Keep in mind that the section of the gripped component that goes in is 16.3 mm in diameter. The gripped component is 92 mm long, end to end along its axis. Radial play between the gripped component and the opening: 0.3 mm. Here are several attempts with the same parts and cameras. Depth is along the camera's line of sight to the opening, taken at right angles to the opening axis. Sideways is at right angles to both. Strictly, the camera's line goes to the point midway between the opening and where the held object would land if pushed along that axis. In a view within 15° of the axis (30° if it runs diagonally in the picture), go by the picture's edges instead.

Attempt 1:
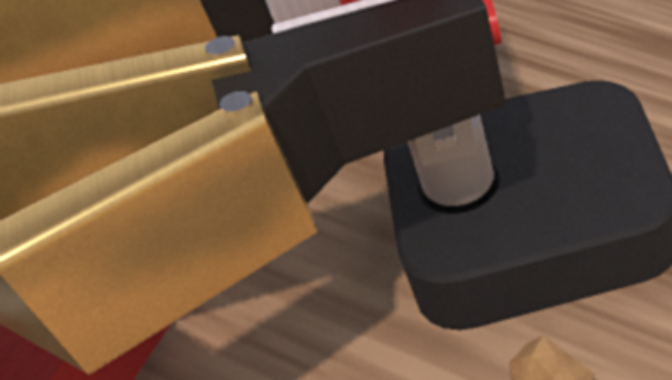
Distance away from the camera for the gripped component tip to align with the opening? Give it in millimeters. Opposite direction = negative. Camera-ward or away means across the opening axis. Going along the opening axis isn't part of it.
0.0
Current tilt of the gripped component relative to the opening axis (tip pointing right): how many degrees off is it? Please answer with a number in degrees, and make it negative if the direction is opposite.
0
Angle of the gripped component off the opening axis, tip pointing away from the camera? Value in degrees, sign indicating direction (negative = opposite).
0
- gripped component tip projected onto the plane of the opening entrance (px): (459,183)

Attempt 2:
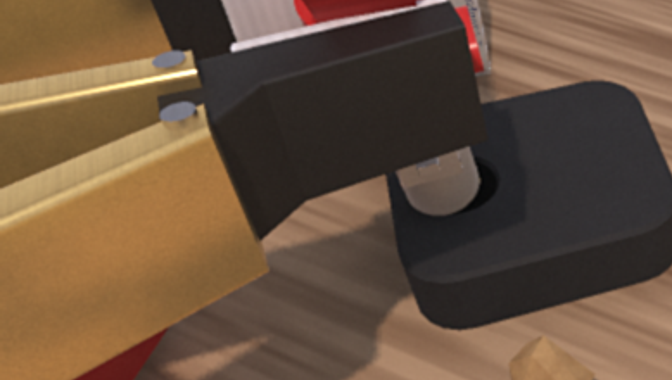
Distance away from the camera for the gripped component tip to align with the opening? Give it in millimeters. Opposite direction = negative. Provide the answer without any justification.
3.4
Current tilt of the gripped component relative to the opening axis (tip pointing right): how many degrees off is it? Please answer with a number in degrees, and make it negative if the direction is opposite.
2
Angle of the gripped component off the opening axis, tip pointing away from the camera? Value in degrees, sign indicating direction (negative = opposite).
9
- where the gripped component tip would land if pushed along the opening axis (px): (446,198)

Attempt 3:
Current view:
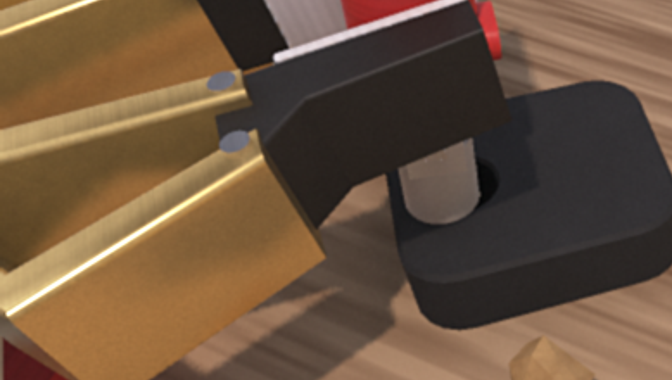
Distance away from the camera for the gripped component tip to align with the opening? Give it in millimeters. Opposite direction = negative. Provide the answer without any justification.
4.5
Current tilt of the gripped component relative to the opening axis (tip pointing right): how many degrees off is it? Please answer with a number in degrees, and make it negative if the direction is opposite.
-5
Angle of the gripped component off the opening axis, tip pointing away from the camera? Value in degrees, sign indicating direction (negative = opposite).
-2
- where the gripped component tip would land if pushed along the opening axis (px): (443,202)

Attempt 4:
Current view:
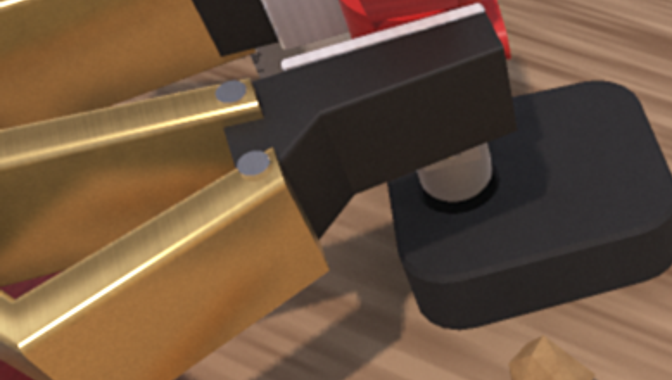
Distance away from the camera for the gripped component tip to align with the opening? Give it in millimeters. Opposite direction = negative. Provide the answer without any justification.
0.0
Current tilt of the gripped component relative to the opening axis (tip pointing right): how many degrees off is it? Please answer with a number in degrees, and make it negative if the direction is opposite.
-1
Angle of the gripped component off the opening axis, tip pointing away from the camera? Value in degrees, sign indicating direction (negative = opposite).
9
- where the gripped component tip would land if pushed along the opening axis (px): (459,183)

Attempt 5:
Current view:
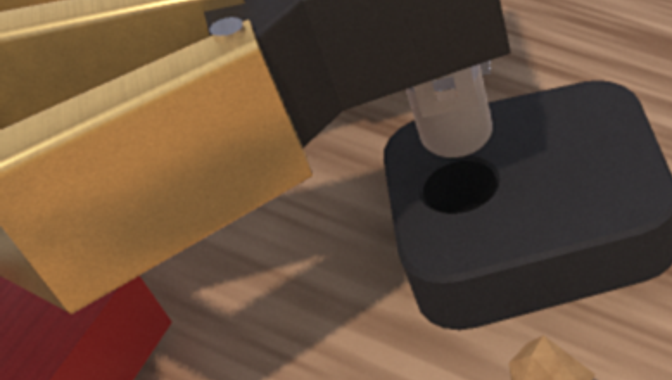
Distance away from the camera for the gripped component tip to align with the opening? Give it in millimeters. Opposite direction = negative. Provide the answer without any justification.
-5.7
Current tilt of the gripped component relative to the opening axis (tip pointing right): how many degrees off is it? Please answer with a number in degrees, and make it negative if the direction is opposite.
0
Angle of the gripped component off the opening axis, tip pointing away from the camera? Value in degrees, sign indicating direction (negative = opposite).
4
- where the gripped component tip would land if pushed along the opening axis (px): (465,164)

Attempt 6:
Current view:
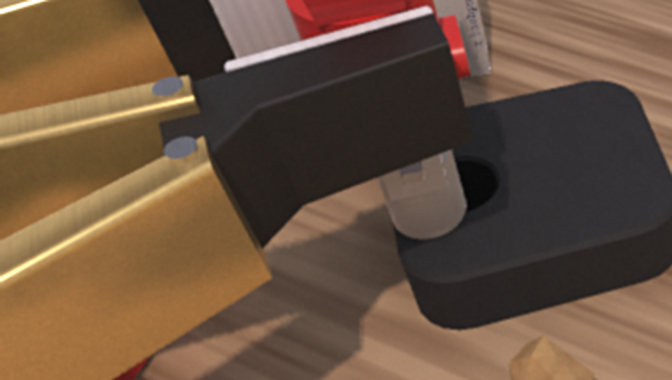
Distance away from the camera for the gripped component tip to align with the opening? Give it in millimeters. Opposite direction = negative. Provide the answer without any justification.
7.1
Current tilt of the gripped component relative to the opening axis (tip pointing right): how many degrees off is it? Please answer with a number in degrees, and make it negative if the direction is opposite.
0
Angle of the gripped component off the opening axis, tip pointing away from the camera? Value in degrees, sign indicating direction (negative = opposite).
0
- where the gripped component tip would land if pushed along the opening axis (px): (430,214)
